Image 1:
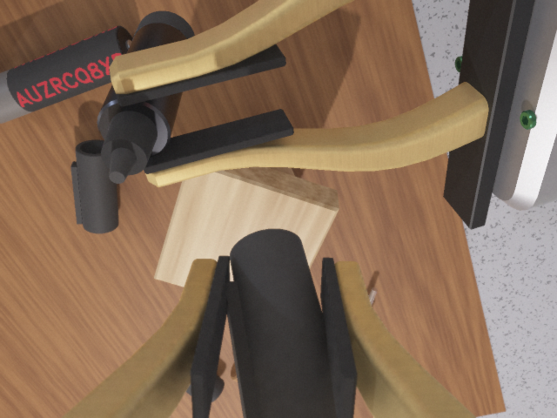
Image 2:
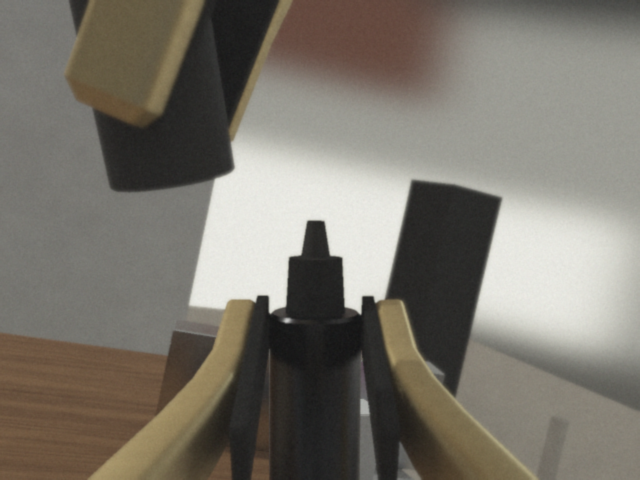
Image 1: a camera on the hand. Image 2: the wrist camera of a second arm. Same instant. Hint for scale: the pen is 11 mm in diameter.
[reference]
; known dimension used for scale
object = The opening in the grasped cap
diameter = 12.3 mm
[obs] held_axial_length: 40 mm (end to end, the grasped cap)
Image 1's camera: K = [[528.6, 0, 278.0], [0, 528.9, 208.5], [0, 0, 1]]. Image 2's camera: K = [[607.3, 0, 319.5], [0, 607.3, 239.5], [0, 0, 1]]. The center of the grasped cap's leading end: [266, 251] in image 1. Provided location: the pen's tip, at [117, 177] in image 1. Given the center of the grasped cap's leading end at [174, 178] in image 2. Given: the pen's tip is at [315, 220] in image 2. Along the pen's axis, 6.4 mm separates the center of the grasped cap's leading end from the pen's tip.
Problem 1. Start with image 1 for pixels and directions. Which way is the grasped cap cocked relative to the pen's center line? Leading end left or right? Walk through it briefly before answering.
Leading end at [266, 251]
30 mm back along its center line: [296, 381]
If it were straight, that would be at [261, 376]
The difference has a component of 37.4 px right
At about 5.41 px/mm, that's 37.4 / 5.41 = 6.9 mm
Its rear end leans asin(6.9 / 30) = 13° that way, so its leading end points left
=> Left

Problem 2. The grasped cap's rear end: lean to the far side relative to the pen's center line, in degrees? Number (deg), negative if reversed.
3

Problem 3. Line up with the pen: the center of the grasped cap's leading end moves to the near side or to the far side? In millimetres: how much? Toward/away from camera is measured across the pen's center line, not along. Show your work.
Image 1: leading end at [266, 251], pen at [117, 177]
Image 2: leading end at [174, 178], pen at [315, 220]
Let g be the gap along the axis, d the offset away from image 1's camera, and s the offset to the right in image 1
s ≈ 33.8 mm
In image 1 it looks 4.6 mm out along the axis: 0.69 g + 0.71 d - 0.16 s = 4.6
In image 2 it looks 5.4 mm out along the axis: 1.0 g + 0.01 d - 0.03 s = 5.4
Solving: g = 6.3 mm, d = 7.9 mm
=> Near side, 7.9 mm
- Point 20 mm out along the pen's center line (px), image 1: [91, 249]
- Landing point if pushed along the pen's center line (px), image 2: [174, 227]
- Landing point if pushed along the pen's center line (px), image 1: [266, 230]

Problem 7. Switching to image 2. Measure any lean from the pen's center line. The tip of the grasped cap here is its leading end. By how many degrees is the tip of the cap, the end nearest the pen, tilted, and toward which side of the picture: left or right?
9° to the right
